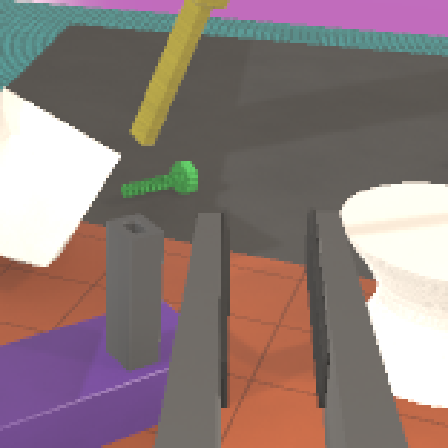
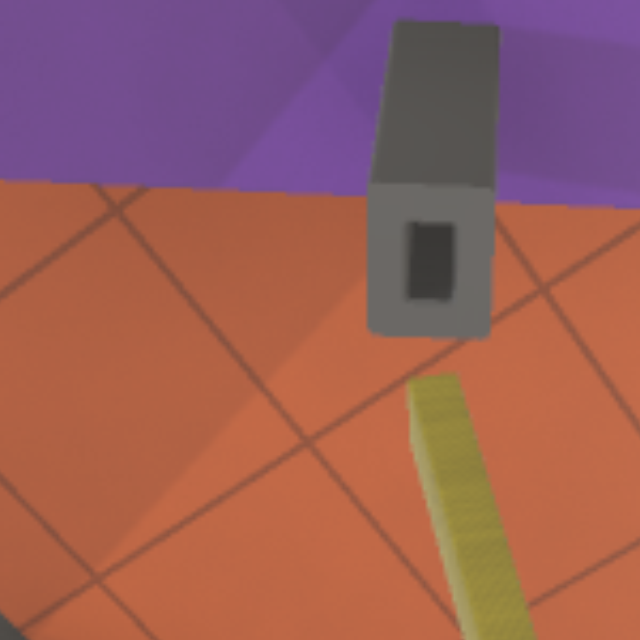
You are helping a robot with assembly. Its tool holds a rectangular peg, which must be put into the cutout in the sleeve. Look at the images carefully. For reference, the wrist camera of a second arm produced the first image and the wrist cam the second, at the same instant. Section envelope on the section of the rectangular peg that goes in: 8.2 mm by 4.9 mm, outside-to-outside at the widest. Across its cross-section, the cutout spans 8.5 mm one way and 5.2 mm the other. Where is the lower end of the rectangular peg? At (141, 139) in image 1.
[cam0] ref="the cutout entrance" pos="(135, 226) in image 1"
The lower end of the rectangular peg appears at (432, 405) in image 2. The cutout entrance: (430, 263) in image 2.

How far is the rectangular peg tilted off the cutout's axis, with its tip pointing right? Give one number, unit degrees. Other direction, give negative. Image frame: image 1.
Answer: -19
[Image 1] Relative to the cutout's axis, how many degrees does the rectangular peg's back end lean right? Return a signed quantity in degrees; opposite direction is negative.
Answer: 19
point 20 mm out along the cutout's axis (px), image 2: (423, 345)
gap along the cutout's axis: 32.2 mm
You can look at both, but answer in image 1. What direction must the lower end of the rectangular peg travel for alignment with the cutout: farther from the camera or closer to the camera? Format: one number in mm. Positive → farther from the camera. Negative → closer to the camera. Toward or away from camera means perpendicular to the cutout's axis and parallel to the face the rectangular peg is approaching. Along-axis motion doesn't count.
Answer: -0.4
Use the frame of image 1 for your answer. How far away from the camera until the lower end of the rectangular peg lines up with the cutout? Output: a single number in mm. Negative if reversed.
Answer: -0.4
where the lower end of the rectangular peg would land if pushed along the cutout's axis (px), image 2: (442, 267)
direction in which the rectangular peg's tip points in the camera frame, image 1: [-0.40, 0.78, 0.47]
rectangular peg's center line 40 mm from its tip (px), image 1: (186, 32)
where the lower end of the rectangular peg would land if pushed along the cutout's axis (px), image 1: (139, 226)
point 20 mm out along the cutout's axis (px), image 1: (136, 173)
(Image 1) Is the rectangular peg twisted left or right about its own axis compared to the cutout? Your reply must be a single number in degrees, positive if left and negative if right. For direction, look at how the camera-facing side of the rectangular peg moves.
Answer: -3
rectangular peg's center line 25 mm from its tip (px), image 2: (487, 596)
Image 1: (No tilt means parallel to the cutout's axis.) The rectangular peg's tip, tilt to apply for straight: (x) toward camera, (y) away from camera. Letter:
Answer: x
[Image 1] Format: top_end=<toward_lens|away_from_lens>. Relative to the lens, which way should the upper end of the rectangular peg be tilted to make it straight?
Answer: top_end=away_from_lens
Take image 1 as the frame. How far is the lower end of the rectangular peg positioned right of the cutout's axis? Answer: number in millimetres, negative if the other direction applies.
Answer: 1.4
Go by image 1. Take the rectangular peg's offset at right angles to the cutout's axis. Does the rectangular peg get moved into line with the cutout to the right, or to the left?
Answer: left
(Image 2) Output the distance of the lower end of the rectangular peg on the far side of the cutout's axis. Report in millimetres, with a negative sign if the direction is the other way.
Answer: 0.3
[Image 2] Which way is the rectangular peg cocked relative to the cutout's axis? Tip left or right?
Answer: left
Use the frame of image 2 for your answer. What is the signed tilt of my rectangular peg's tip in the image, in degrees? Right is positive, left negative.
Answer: -14°
